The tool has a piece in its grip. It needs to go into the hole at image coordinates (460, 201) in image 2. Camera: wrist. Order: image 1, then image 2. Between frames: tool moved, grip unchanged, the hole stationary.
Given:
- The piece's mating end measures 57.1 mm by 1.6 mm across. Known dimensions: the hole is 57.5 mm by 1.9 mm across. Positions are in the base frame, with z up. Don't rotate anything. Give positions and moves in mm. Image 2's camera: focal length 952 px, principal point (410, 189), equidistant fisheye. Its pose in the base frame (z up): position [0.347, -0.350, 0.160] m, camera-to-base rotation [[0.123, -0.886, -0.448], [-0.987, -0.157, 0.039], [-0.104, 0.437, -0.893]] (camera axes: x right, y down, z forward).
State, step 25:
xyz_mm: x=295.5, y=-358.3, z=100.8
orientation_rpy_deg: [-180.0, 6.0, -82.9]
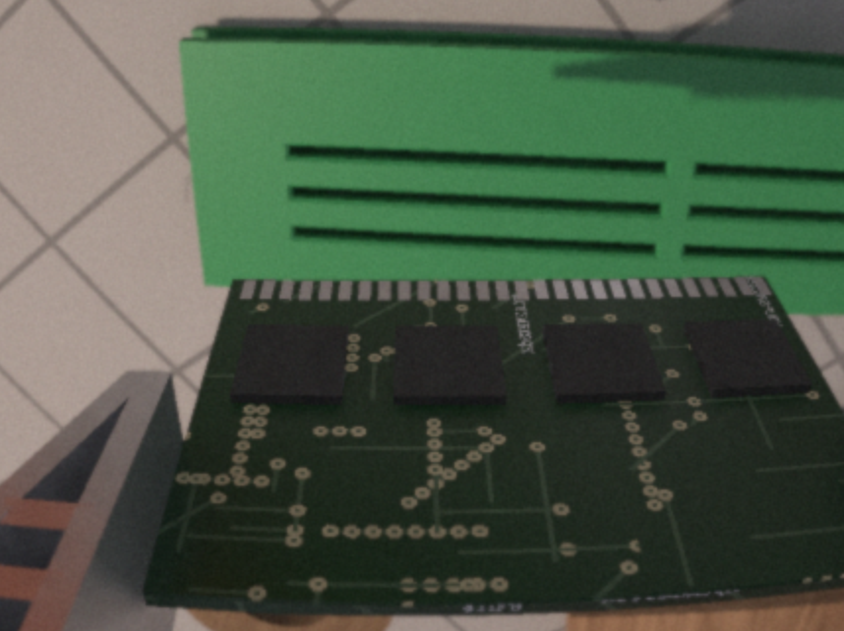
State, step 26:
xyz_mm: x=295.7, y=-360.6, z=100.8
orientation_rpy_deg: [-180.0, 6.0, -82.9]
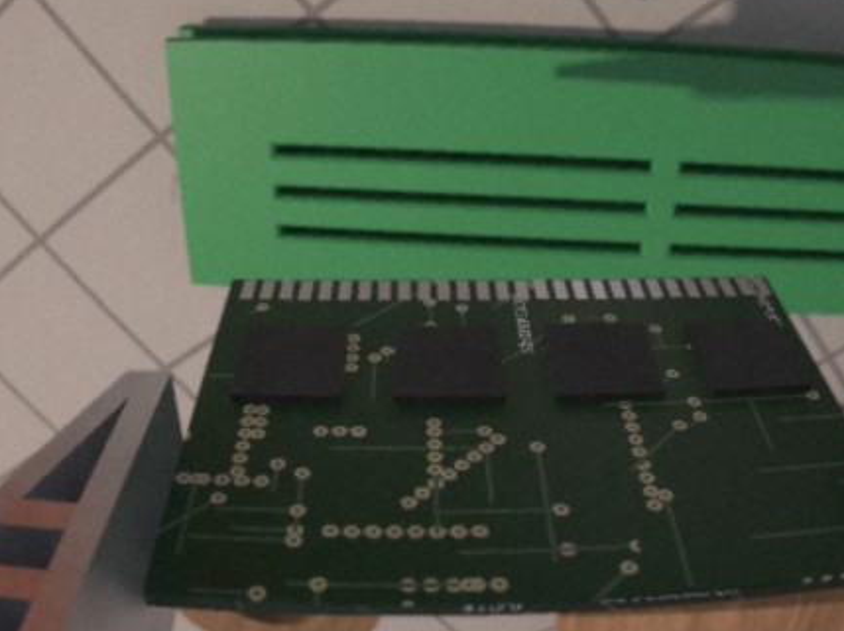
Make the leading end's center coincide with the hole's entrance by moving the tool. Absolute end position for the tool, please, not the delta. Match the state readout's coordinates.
x=282.0, y=-355.3, z=56.0

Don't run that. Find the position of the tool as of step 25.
x=295.5, y=-358.3, z=100.8

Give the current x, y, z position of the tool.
x=295.7, y=-360.6, z=100.8

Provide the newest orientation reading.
[-180.0, 6.0, -82.9]
